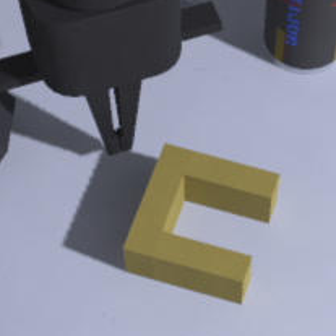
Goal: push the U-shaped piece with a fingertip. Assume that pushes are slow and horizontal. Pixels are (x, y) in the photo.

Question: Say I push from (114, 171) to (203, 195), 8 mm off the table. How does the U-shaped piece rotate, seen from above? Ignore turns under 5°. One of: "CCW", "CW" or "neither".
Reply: CW
